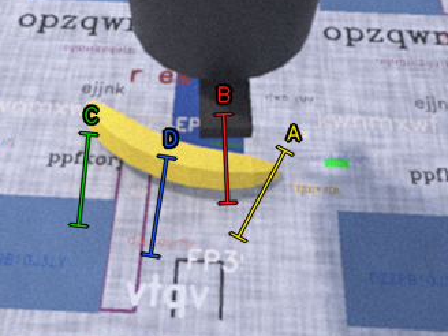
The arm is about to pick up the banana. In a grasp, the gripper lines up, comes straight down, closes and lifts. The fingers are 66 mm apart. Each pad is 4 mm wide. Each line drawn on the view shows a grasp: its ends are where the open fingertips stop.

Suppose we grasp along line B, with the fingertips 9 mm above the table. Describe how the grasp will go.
It's held firmly, and lifts cleanly.
